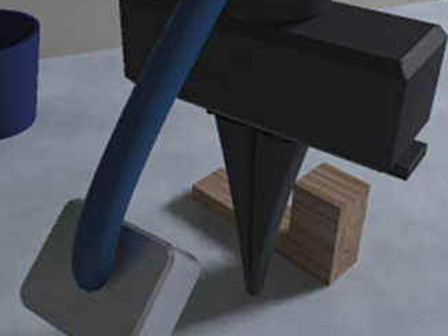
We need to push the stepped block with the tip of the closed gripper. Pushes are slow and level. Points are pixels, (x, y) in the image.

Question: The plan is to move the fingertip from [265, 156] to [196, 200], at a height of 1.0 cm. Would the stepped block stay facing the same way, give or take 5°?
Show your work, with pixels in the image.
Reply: In the image, it goes mostly left.
The center of mass is at [296, 218]. Projected to the push's height, it's at [295, 231].
The push's line passes above the center of mass.
Pushing left, above the center of mass, turns it counterclockwise.
Answer: No.
